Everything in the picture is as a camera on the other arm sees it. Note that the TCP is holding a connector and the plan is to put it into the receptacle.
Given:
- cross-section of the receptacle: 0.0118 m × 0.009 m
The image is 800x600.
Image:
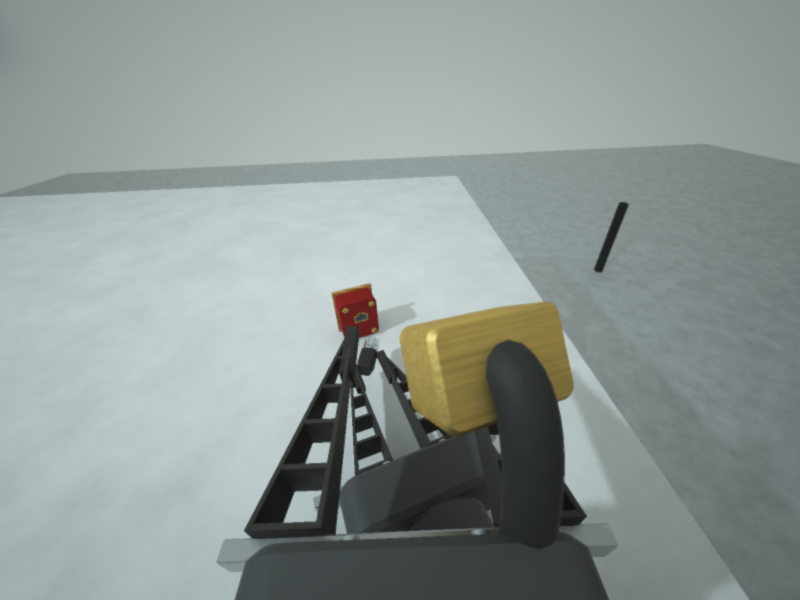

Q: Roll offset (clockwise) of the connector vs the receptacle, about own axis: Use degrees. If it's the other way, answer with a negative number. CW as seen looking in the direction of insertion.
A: 2
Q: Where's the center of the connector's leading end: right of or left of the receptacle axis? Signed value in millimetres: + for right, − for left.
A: 0.1
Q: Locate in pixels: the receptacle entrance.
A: (361, 318)
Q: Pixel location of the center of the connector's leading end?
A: (372, 340)
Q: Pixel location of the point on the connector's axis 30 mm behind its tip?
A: (365, 366)
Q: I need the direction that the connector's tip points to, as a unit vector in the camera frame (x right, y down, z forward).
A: [0.12, -0.58, 0.80]
